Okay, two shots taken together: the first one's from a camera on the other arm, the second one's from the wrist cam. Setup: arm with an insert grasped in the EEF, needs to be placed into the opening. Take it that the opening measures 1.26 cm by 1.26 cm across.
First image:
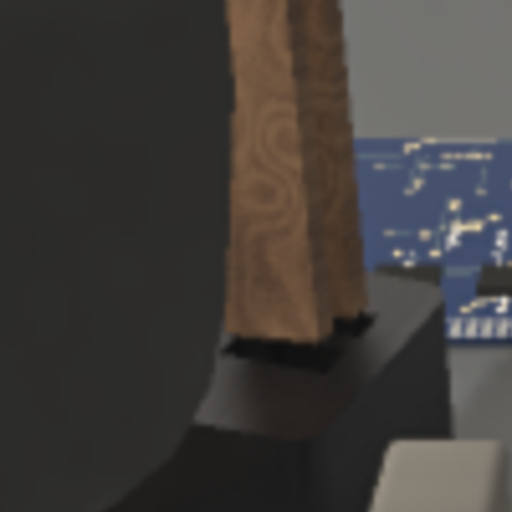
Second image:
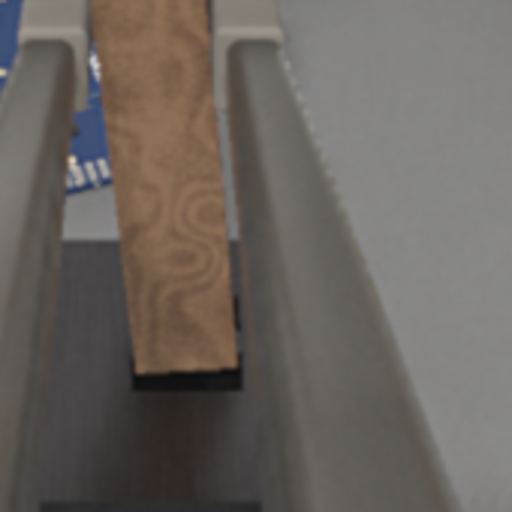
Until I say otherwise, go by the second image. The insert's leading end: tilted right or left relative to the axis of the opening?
right
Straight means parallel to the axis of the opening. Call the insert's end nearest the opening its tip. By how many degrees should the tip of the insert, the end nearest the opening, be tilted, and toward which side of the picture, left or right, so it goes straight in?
5.4° to the left
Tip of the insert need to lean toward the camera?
No
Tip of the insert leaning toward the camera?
Yes
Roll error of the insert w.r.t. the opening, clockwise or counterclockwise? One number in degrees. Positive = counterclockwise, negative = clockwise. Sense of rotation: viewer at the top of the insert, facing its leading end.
-0.3
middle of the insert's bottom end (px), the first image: (298, 324)
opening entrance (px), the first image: (300, 334)
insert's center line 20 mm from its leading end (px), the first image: (280, 144)
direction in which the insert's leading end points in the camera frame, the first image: [0.04, 0.95, 0.30]
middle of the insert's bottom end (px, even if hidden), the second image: (186, 336)
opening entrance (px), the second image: (186, 342)
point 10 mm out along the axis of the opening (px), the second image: (187, 285)
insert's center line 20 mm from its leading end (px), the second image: (171, 197)
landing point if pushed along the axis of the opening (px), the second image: (186, 343)
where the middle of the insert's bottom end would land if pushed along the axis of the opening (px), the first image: (299, 335)
